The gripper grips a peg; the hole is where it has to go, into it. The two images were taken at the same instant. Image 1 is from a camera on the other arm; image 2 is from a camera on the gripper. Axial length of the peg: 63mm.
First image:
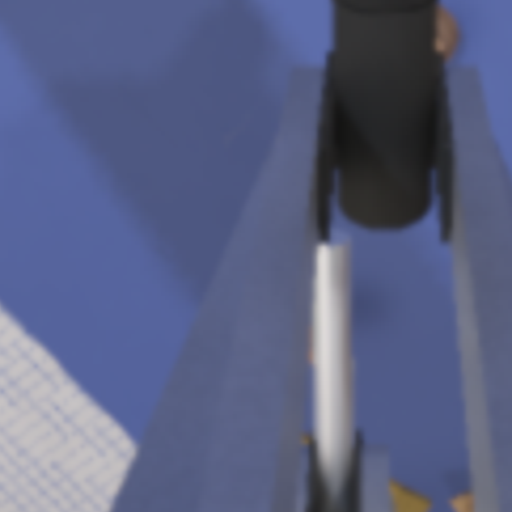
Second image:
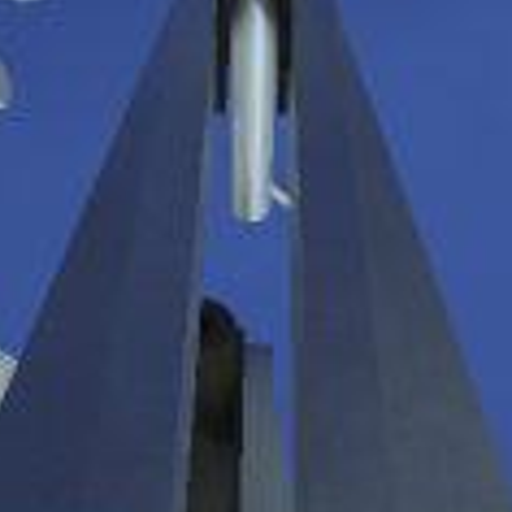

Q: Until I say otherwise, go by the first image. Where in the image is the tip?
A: x=330, y=237
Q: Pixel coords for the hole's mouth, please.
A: x=385, y=200
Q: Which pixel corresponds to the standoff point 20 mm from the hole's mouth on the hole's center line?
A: x=385, y=310
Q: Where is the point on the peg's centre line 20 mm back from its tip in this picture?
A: x=333, y=361
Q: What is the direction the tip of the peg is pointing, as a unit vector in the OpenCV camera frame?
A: [-0.01, -0.95, -0.30]
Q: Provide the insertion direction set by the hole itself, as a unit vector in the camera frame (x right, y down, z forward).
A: [0.00, -0.83, -0.55]
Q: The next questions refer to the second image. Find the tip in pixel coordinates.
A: x=251, y=205
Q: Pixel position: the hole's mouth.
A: x=192, y=324
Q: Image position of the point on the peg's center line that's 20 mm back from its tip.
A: x=252, y=109
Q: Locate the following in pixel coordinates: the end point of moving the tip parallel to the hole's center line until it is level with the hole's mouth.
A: x=248, y=286
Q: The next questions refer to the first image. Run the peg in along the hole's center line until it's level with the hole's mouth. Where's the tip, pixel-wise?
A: x=327, y=159
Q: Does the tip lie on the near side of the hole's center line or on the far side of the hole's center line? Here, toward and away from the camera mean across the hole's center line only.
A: far side
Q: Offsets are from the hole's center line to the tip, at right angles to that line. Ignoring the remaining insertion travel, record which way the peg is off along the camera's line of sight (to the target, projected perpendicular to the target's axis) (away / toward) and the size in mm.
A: Away, 8.8 mm
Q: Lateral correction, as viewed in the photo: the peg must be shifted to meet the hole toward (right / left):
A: Right
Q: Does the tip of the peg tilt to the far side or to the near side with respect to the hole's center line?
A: far side
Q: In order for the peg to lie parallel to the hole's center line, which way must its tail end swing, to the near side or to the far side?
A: far side
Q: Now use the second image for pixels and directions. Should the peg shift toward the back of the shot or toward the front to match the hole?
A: Toward the front
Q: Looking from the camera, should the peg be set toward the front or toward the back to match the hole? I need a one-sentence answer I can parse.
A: It should be set toward the front.
